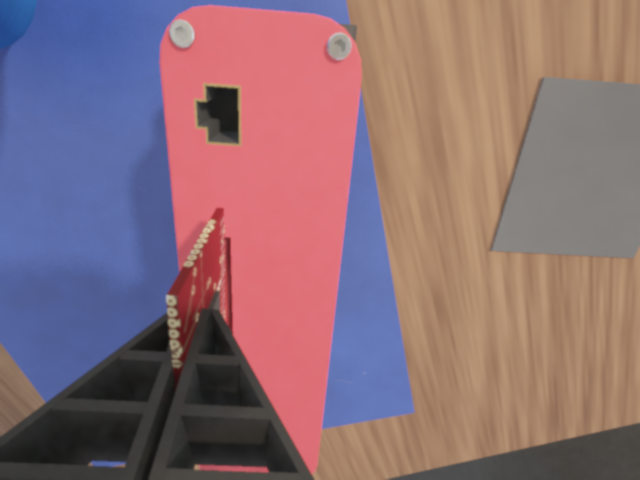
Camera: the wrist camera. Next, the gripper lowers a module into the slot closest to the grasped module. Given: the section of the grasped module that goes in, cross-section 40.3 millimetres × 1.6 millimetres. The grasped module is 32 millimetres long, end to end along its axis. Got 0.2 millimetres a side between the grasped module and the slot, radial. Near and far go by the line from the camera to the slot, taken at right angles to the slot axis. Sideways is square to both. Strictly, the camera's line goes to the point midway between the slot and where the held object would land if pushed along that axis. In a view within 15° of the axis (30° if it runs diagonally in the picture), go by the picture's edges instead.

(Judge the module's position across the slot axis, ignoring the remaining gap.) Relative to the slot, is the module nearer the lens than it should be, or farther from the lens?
Nearer
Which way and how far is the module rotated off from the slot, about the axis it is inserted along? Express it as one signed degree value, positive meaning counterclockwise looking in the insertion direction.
-2°
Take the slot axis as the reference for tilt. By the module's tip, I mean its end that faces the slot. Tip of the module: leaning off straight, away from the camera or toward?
Toward
